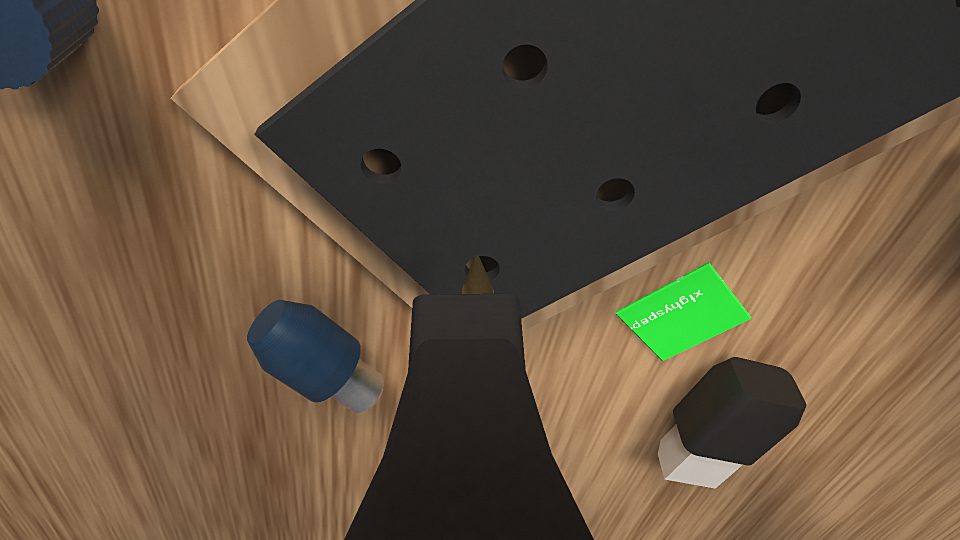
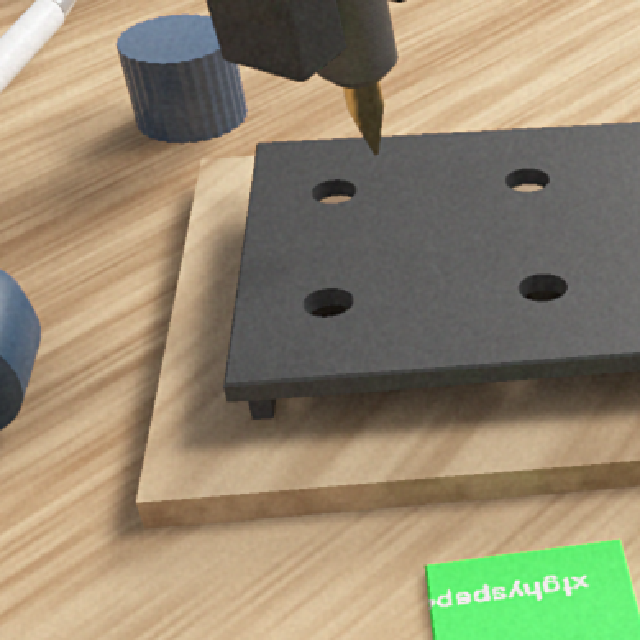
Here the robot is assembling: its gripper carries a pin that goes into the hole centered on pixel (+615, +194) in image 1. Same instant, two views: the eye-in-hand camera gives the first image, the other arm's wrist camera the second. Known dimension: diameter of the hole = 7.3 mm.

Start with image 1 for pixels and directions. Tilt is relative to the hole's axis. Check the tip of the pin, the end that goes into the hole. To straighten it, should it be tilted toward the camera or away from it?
Away from it
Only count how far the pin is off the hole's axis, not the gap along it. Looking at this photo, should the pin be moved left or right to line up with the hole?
It should be moved right.
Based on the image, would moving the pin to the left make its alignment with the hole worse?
Yes
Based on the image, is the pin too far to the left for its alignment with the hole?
Yes
